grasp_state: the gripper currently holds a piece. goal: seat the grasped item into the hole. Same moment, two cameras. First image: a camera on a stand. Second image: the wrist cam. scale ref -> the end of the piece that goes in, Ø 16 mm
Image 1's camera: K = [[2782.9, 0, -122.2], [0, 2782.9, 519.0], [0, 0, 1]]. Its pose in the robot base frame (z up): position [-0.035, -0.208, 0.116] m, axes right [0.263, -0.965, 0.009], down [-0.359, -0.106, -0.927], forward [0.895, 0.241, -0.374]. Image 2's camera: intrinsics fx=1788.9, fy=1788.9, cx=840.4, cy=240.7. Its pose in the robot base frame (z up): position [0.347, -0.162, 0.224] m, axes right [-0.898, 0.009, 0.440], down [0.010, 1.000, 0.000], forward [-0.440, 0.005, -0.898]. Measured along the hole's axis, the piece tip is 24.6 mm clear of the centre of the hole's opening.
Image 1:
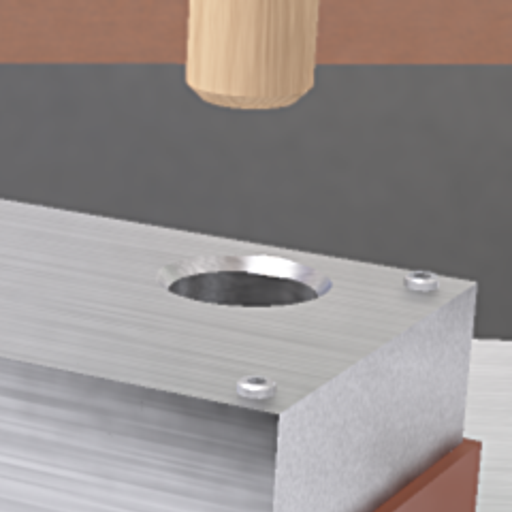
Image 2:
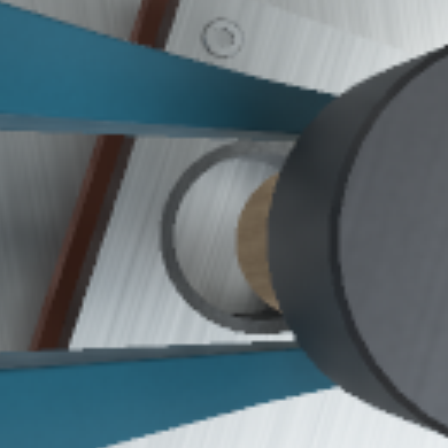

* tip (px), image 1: x=248, y=97
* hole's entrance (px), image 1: x=243, y=280
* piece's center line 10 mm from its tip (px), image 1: x=253, y=19
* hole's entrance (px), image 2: x=264, y=236
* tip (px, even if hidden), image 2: x=313, y=241
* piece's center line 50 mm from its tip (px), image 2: x=425, y=241
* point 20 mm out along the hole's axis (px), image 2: x=293, y=235
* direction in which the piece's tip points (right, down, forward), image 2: [-0.44, 0.00, 0.90]
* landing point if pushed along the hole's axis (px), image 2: x=276, y=241
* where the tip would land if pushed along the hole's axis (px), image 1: x=237, y=282

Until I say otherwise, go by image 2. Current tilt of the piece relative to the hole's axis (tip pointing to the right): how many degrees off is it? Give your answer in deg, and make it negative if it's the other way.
0

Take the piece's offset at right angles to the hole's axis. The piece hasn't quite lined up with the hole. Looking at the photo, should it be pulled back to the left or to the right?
It should be pulled back to the left.

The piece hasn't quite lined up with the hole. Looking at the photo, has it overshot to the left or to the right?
It has overshot to the right.
